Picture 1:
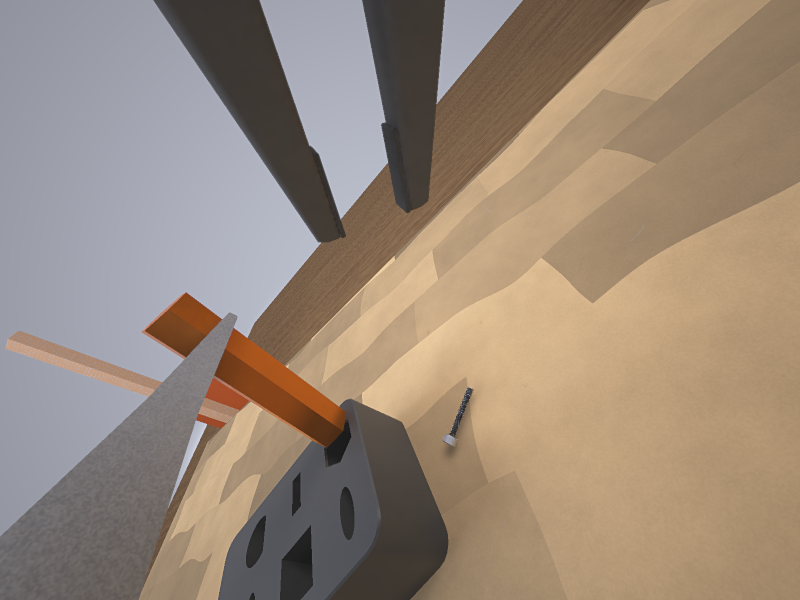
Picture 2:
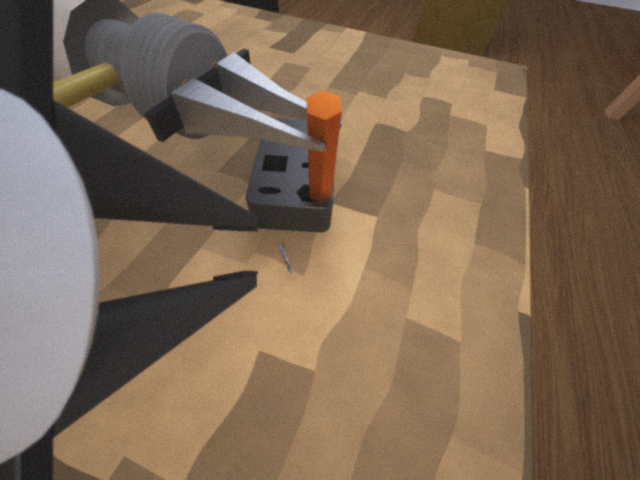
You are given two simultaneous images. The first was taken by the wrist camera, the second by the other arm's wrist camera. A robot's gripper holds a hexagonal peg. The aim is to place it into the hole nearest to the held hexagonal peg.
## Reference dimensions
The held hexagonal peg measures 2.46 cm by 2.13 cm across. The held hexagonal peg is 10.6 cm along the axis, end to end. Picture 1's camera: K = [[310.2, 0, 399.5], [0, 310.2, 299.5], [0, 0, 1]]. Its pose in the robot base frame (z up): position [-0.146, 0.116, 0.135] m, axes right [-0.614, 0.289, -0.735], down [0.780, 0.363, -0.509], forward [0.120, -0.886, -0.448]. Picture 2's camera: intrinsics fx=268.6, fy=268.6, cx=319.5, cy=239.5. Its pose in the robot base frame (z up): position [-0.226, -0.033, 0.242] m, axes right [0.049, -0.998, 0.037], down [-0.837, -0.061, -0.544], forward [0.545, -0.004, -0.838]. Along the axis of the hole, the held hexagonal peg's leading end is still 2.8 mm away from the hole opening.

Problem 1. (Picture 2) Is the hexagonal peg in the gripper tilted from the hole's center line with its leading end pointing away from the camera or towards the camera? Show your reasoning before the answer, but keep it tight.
If it were straight, the hexagonal peg would be seen about 43° from end-on
It's seen about 31° from end-on
Its rear end leans 43 - 31 = 12° towards the camera, so its leading end points away from the camera
Answer: away
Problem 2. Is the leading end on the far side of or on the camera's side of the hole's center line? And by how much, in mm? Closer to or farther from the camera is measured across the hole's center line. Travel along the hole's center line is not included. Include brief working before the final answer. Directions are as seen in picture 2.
Picture 2: leading end at x=320, y=191, hole at x=309, y=192
Picture 1: leading end at x=331, y=427, hole at x=337, y=442
Let g be the gap along the axis, d the offset away from picture 2's camera, and s the offset to the right in picture 2
s ≈ 10.7 mm
In picture 2 it looks 1.3 mm out along the axis: 0.68 g + 0.73 d - 0.02 s = 1.3
In picture 1 it looks -6.6 mm across the axis (down is positive): 0.81 d - 0.58 s = -6.6
Solving: g = 2.7 mm, d = -0.5 mm
Answer: 0.5 mm to the camera's side
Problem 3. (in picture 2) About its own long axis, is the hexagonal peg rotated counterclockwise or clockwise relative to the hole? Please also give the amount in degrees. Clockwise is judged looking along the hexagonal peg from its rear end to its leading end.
22 deg clockwise
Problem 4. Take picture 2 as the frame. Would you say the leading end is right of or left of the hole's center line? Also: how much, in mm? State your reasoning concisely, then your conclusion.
Leading end at x=320, y=191, hole at x=309, y=192
Gap along the axis ≈ 2.8 mm
Pushed straight in, it lands at x=320, y=193
Its miss has a component of 10.7 px right
Scale that way ≈ 1.0 px/mm
Offset = 10.7 / 1.0 = 10.7 mm
Answer: 10.7 mm right
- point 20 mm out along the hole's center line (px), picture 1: x=306, y=431
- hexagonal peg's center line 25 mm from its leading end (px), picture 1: x=300, y=405
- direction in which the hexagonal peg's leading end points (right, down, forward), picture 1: [0.58, 0.66, 0.47]
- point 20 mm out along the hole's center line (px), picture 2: x=309, y=178
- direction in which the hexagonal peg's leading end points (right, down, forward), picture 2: [-0.02, 0.35, 0.94]
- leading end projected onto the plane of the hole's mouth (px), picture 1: x=335, y=428
